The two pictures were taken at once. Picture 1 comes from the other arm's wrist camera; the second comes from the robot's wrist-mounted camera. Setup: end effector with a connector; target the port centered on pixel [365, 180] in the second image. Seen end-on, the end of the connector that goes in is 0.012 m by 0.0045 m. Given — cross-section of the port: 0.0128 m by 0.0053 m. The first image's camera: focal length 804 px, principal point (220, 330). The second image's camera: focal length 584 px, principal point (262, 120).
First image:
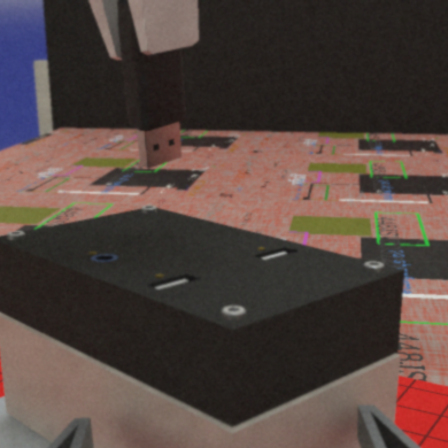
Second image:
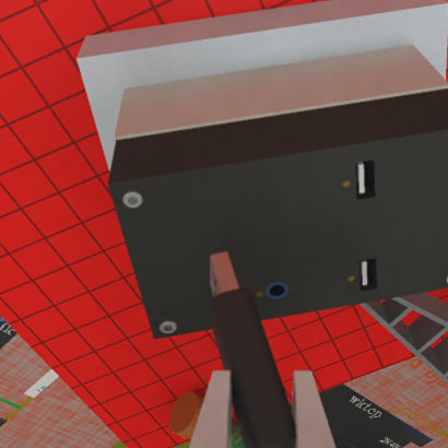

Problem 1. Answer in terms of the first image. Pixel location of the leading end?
(161, 160)

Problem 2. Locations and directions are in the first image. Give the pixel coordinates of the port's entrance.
(276, 253)

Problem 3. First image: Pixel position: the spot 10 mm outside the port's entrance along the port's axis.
(277, 216)

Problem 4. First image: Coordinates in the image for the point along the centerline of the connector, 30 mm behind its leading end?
(151, 57)

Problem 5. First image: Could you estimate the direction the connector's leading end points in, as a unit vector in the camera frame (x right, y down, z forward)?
[0.04, 0.81, 0.59]

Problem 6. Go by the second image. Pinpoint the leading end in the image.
(218, 267)

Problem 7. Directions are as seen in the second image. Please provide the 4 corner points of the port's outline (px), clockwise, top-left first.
(355, 162), (374, 159), (375, 197), (356, 200)

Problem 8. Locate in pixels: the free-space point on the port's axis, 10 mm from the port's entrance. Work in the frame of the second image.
(375, 201)

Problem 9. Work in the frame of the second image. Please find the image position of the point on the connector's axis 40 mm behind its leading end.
(267, 430)

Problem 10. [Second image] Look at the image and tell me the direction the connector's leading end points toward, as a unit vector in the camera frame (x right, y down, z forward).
[-0.30, -0.62, 0.73]

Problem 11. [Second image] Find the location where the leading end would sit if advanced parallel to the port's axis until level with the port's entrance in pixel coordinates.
(214, 216)

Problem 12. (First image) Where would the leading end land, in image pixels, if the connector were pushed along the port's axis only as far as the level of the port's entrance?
(163, 228)

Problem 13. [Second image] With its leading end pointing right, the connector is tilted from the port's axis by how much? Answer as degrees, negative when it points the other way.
-8

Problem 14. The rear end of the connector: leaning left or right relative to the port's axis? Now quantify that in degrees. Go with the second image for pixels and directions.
right, 8 deg

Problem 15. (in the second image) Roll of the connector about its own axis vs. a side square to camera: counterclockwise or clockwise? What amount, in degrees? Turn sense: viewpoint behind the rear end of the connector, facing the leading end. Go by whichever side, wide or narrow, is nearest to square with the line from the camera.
clockwise, 10 deg

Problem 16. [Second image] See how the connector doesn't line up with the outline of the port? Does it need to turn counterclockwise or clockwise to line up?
counterclockwise

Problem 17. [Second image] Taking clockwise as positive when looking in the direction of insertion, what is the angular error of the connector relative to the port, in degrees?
7°

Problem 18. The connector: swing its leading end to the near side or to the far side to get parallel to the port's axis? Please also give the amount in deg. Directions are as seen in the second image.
far side, 13 deg
